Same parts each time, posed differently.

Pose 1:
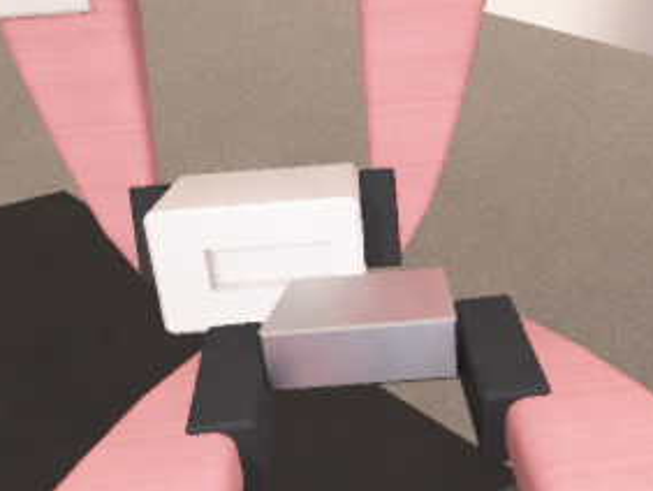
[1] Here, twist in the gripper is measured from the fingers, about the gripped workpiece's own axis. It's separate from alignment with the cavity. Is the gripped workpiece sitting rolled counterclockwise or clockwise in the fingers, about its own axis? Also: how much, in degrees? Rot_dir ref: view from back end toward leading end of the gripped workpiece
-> 1° clockwise
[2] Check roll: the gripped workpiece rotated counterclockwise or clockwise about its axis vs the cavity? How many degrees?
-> 1° counterclockwise
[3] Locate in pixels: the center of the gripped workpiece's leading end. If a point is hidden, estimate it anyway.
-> (369, 296)

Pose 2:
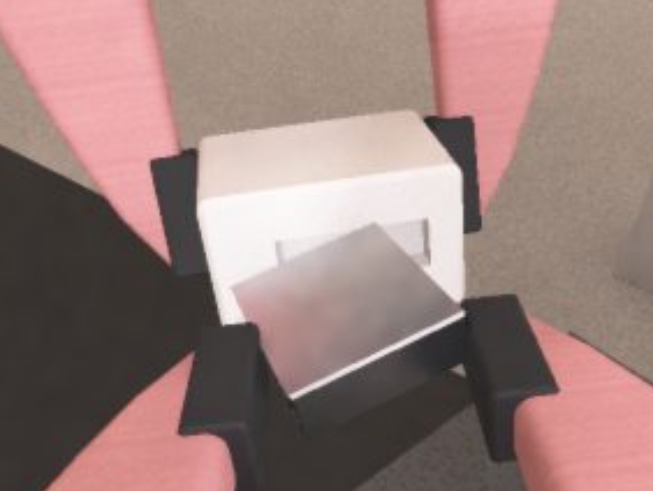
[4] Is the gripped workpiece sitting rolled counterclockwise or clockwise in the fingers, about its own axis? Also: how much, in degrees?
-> 11° counterclockwise
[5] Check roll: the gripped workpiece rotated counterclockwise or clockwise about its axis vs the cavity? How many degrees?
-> 11° counterclockwise
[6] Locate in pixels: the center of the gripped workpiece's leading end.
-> (310, 273)

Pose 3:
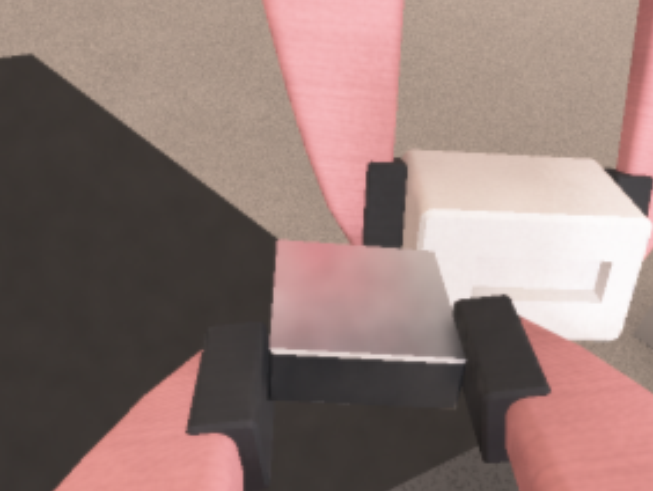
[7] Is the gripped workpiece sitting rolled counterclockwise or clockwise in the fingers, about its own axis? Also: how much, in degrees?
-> 11° clockwise
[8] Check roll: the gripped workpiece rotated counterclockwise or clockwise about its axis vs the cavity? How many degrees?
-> 2° clockwise
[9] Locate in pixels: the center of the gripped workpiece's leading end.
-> (354, 266)

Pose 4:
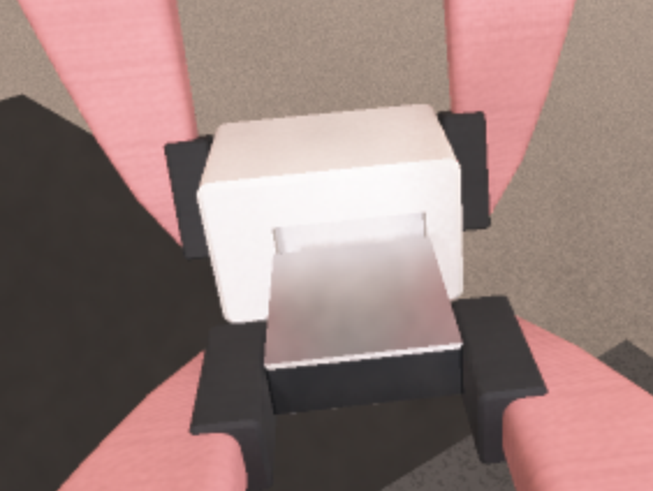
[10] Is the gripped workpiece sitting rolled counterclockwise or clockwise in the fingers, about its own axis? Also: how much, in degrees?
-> 0°
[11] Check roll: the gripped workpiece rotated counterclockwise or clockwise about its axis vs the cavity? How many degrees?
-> 0°
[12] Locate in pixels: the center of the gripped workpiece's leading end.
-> (354, 266)

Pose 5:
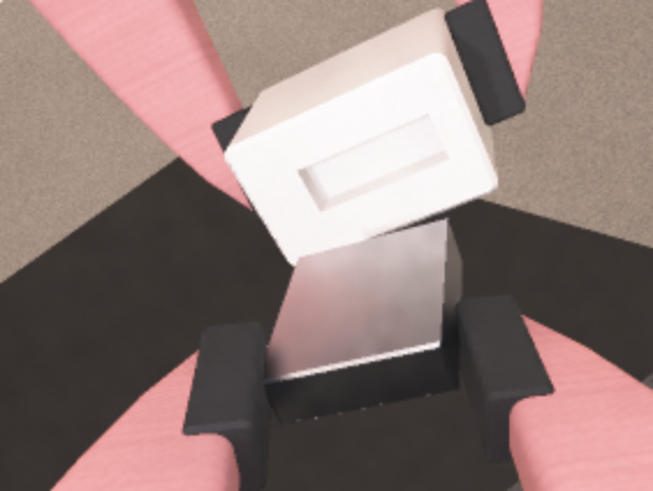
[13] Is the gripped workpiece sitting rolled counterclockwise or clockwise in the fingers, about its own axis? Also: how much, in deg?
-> 15° counterclockwise
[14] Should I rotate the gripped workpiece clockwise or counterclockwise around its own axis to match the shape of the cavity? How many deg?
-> 6° counterclockwise
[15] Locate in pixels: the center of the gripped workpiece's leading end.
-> (379, 258)

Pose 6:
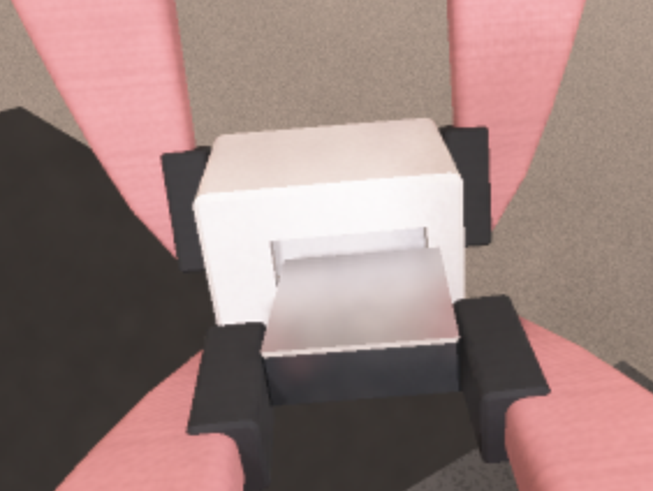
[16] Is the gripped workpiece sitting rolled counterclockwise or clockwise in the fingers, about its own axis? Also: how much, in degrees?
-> 0°
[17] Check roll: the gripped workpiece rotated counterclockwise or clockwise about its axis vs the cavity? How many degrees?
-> 1° counterclockwise
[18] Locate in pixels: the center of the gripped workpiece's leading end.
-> (364, 275)

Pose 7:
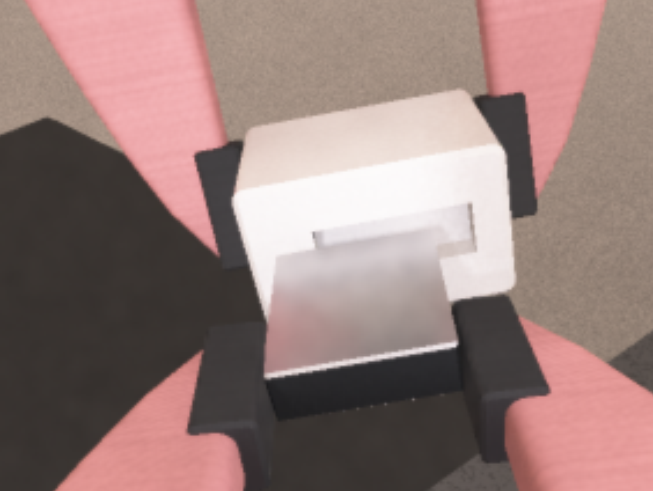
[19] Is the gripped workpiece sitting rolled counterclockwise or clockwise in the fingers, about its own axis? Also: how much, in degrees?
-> 5° counterclockwise
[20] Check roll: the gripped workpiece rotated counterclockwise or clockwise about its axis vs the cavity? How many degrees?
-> 1° counterclockwise
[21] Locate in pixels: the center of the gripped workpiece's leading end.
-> (358, 262)

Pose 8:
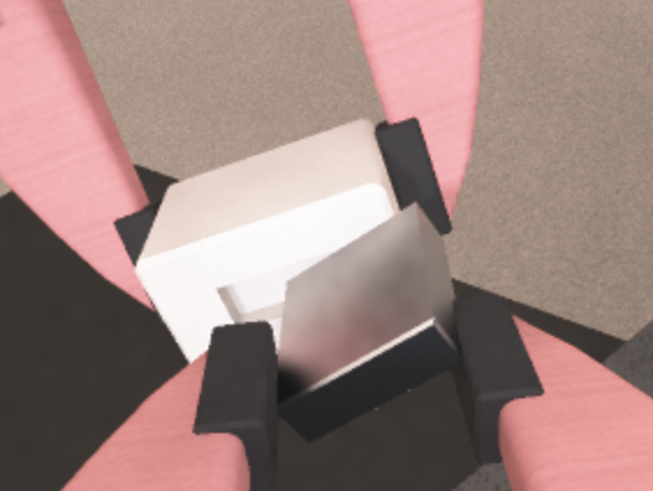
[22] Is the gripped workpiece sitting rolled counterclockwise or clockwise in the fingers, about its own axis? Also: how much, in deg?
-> 30° counterclockwise
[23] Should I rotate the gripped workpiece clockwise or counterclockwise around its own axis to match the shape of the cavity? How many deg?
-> 16° clockwise
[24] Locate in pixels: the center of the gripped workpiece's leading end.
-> (363, 259)
